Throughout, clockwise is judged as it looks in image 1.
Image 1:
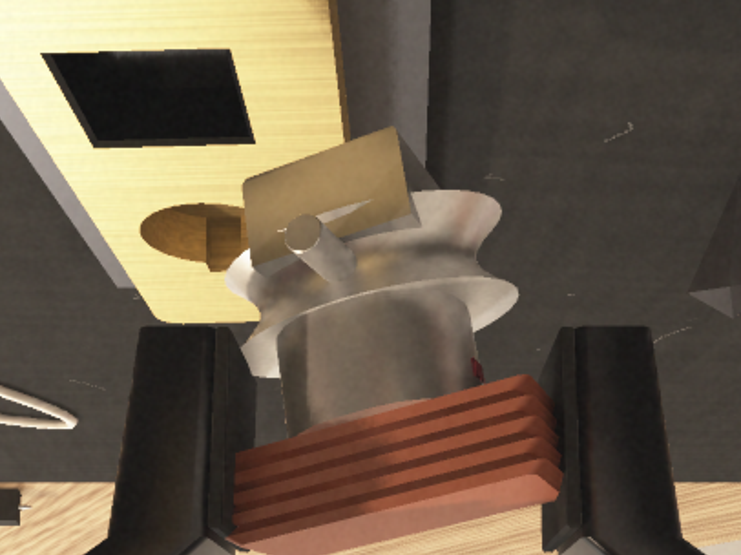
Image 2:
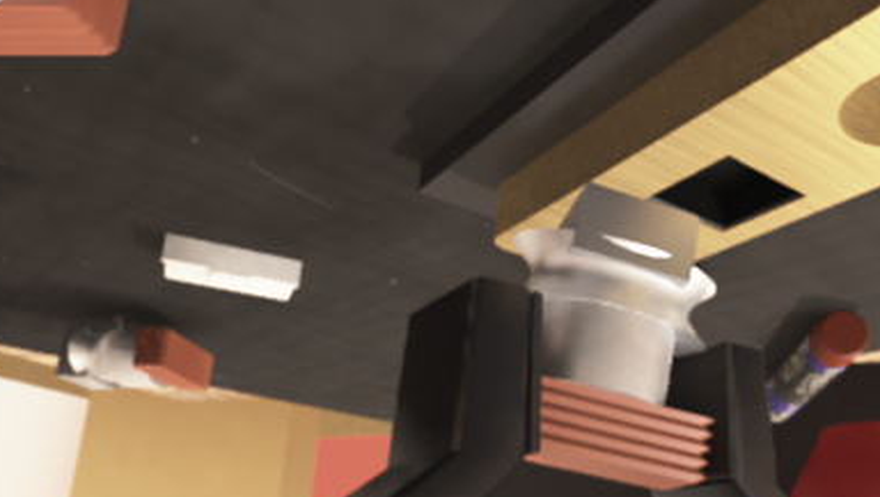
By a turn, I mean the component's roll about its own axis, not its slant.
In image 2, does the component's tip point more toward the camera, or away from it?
away
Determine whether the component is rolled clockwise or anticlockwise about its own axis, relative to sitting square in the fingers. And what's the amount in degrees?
21.0° anticlockwise
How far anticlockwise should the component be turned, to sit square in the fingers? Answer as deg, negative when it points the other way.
-21.0
